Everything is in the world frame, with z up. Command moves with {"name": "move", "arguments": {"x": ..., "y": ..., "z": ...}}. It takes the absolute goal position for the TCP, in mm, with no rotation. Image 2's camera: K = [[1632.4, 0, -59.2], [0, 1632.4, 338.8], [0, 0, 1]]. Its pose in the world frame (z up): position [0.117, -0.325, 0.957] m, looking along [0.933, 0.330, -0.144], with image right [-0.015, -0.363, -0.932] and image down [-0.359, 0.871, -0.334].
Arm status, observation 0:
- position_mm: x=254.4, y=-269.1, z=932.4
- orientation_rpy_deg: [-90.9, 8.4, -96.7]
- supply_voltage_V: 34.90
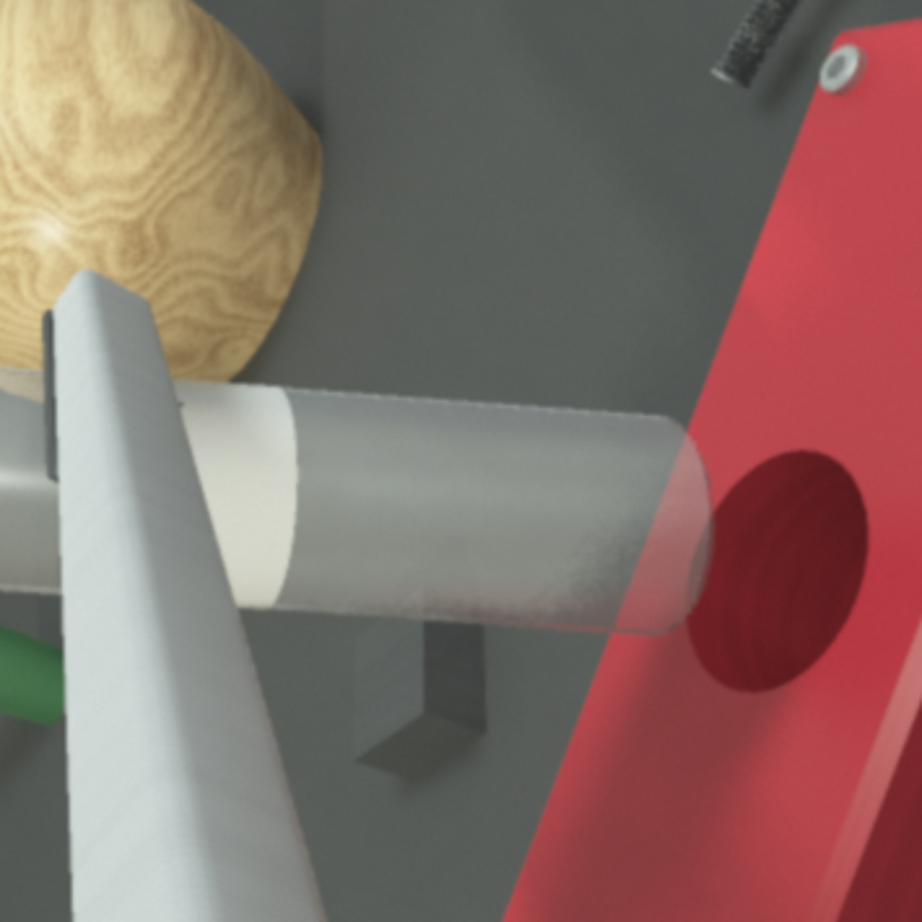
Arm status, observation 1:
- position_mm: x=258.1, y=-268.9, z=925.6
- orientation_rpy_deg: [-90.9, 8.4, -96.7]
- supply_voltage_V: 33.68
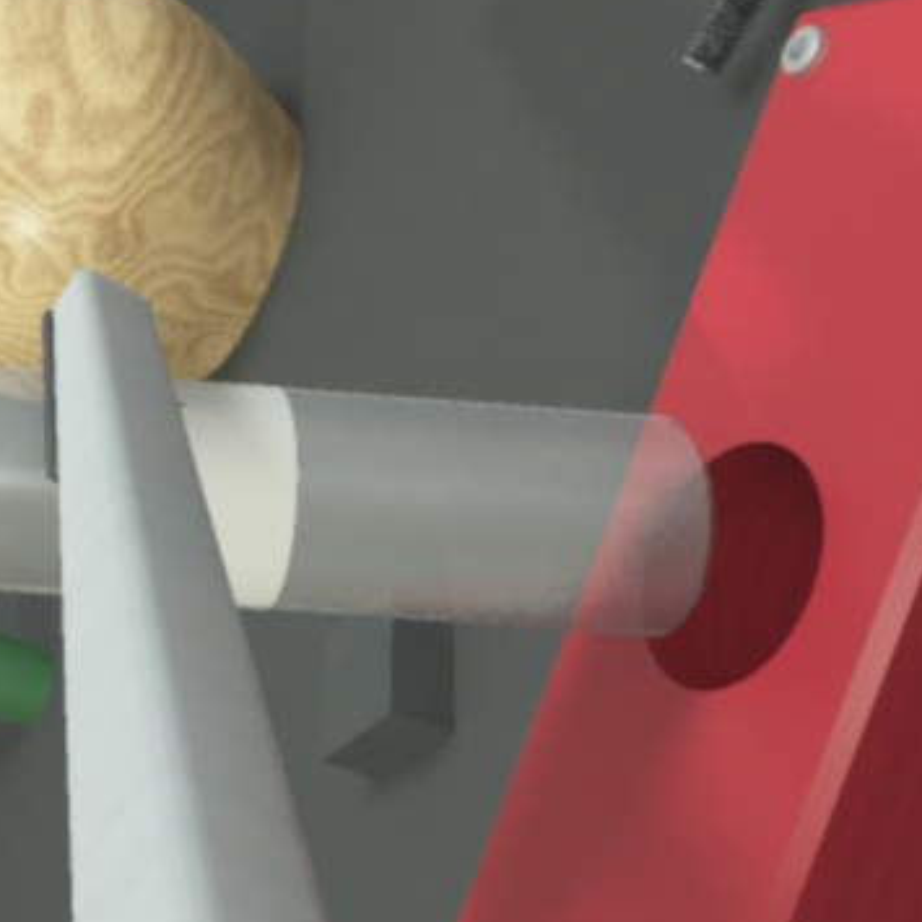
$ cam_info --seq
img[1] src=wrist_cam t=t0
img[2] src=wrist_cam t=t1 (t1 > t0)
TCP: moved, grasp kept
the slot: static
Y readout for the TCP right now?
-268.9
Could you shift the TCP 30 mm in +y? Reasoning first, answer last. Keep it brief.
Now at x=258.1, y=-268.9, z=925.6
Move by x=0.0, y=30.0, z=0.0
x: 258.1 + 0.0 = 258.1
y: -268.9 + 30.0 = -238.9
z: 925.6 + 0.0 = 925.6
Final answer: {"name": "move", "arguments": {"x": 258.1, "y": -238.9, "z": 925.6}}
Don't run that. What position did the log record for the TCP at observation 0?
x=254.4, y=-269.1, z=932.4
